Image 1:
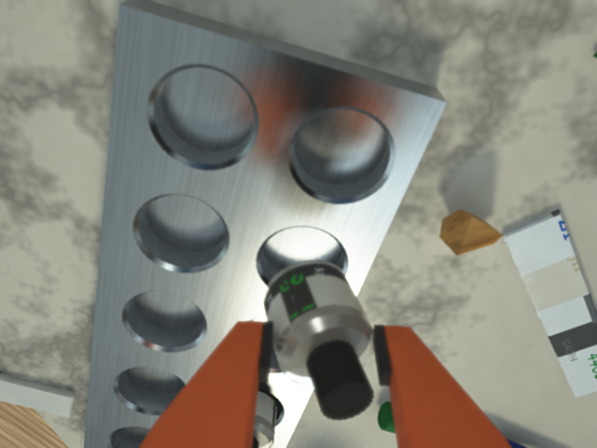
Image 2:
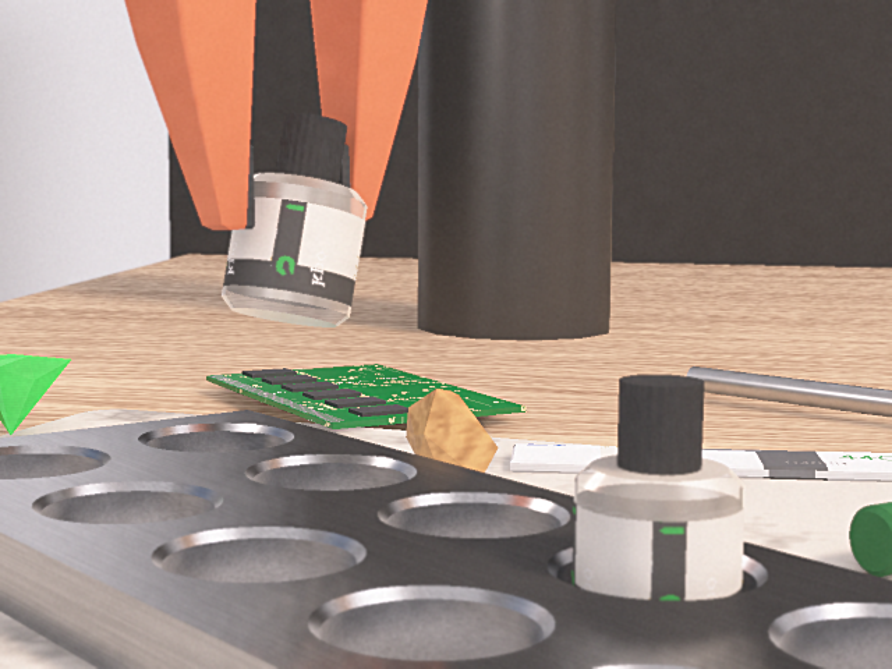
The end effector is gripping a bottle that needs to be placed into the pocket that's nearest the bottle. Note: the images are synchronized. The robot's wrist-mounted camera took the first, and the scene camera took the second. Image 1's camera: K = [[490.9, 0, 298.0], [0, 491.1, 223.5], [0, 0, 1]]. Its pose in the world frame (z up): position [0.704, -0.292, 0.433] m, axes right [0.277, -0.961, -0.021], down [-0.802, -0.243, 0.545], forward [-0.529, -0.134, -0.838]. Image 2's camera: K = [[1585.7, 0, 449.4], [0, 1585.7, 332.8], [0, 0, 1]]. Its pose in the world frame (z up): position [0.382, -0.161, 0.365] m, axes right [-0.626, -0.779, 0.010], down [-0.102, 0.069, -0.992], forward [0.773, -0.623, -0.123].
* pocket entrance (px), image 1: [302, 264]
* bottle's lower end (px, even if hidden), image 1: [304, 290]
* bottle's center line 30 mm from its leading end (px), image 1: [338, 378]
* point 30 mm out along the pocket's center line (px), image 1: [300, 332]
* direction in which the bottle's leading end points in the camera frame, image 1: [-0.24, -0.52, 0.82]
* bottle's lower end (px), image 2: [284, 317]
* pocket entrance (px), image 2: [331, 471]
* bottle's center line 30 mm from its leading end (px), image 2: [310, 154]
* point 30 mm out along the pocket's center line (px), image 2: [331, 302]
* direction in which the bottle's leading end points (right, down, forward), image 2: [-0.15, 0.98, -0.10]
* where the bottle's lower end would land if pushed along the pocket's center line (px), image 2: [284, 462]
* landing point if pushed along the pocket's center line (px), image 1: [305, 235]
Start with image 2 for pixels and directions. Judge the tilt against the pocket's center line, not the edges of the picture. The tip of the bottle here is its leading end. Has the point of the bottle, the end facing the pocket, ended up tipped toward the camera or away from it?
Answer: Toward the camera
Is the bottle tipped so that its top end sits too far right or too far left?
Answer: right
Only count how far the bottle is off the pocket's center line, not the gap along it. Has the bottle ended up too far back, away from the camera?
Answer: Yes
